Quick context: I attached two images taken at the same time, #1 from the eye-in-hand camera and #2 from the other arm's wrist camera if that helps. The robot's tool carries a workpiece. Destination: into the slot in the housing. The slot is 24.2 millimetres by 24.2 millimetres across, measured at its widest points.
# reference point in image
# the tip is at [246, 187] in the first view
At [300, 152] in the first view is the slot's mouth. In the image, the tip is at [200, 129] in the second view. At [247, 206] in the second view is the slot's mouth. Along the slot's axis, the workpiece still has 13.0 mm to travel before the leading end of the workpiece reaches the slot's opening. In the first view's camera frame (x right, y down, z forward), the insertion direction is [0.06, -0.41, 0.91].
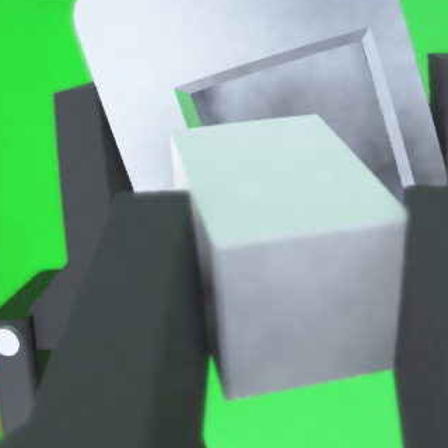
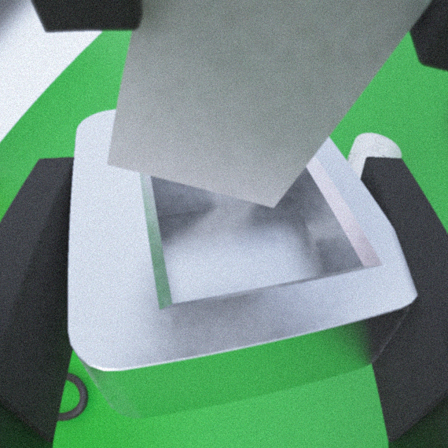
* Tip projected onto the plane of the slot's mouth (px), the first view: [258, 164]
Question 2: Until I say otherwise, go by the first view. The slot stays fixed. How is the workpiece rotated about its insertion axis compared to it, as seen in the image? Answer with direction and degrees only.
clockwise 16 degrees
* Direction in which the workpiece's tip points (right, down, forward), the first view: [-0.27, -0.56, 0.78]
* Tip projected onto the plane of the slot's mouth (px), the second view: [203, 213]
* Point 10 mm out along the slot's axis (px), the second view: [251, 144]
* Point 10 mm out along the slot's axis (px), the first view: [296, 167]
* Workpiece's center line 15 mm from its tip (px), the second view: [249, 17]
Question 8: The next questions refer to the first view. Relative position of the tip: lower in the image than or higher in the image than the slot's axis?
Lower
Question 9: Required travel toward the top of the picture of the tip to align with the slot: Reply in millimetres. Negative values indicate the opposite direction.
2
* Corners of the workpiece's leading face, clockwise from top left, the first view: [174, 133], [311, 117], [311, 237], [185, 255]
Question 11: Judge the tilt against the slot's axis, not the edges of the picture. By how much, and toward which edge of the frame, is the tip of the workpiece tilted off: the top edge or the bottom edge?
11° toward the top edge
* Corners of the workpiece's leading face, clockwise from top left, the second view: [145, 67], [268, 104], [267, 205], [112, 165]
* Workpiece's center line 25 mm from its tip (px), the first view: [306, 298]
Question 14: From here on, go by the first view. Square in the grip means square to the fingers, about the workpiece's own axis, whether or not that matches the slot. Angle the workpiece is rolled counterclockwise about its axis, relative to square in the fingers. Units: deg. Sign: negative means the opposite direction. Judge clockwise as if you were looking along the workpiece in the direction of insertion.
-1
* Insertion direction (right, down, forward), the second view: [0.00, 0.68, 0.73]
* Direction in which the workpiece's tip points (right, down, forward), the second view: [-0.31, 0.48, 0.82]
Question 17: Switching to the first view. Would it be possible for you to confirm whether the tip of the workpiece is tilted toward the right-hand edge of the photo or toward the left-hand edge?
It is tilted toward the left-hand edge.
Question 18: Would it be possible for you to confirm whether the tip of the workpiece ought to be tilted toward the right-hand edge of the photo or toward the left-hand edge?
It ought to be tilted toward the right-hand edge.
